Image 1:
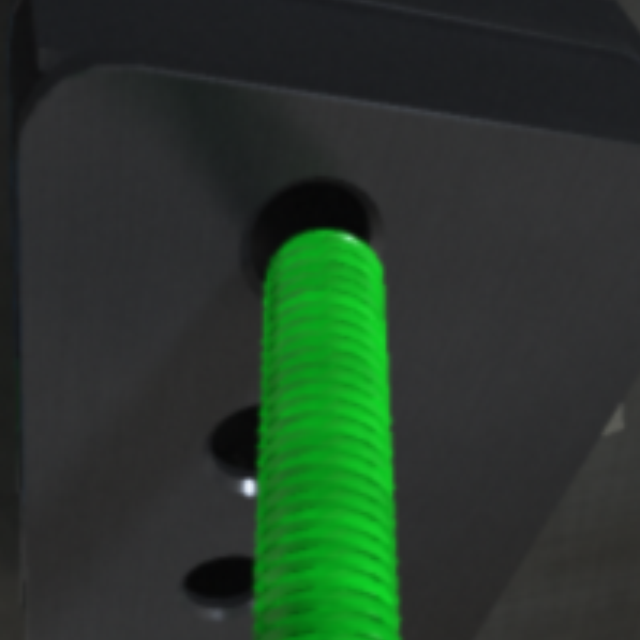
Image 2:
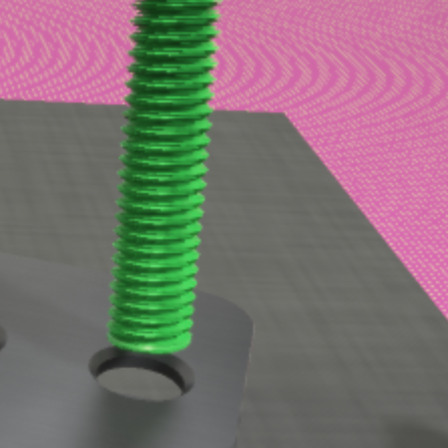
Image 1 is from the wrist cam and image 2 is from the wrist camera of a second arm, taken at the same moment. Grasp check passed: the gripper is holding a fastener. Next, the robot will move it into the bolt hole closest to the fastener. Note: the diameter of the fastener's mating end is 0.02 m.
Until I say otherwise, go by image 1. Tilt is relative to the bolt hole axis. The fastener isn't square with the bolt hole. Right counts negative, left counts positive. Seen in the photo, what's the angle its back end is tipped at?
12°
